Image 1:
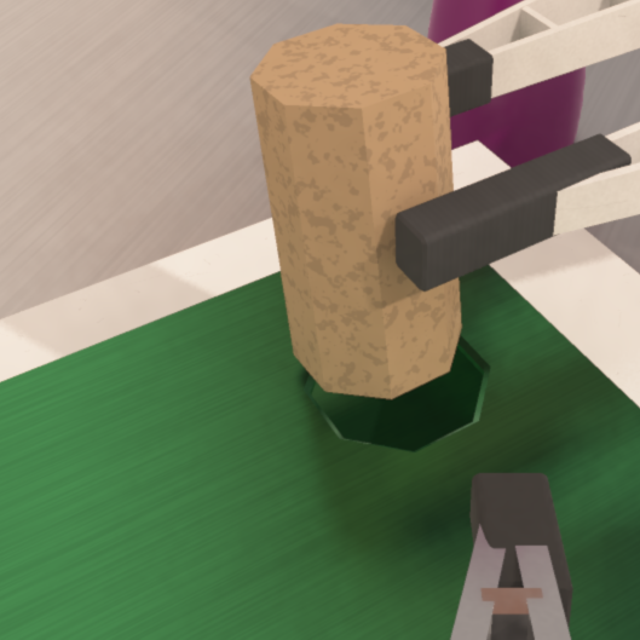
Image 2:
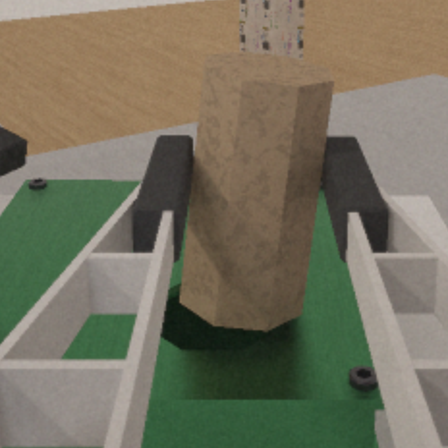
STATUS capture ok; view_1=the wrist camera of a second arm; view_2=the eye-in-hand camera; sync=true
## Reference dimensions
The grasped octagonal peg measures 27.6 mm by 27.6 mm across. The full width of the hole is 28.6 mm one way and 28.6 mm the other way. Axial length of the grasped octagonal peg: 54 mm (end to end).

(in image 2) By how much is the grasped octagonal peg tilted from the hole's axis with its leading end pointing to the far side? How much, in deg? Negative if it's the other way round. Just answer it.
-0.7
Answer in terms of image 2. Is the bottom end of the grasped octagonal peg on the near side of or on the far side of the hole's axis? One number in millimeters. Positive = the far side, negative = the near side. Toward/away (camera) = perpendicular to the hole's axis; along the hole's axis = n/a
0
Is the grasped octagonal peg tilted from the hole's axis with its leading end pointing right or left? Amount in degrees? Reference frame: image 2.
Left, 6.2°
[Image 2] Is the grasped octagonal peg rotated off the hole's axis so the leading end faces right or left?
Left
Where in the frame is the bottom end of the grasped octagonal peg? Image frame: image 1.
(378, 341)
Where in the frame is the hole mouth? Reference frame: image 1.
(397, 378)
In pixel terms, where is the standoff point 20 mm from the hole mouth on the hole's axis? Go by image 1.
(397, 293)
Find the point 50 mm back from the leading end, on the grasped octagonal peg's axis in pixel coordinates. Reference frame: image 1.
(351, 88)
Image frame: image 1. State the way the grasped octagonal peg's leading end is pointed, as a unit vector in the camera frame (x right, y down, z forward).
[0.09, 0.85, 0.52]
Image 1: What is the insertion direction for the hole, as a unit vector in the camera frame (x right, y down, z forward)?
[0.02, 0.80, 0.59]
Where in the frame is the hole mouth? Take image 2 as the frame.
(214, 311)
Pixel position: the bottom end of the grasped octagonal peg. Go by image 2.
(240, 295)
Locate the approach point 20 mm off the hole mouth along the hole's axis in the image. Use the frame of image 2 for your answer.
(214, 231)
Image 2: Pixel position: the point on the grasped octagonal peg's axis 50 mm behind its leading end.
(266, 86)
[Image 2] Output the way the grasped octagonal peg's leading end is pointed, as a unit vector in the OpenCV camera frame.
[-0.11, 0.97, 0.20]
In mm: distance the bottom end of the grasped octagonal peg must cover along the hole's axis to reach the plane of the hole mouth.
4 mm
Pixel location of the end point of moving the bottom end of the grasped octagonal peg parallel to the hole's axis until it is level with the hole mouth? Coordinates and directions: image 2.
(240, 310)
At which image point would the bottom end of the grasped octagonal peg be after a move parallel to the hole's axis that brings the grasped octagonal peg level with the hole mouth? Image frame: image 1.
(378, 357)
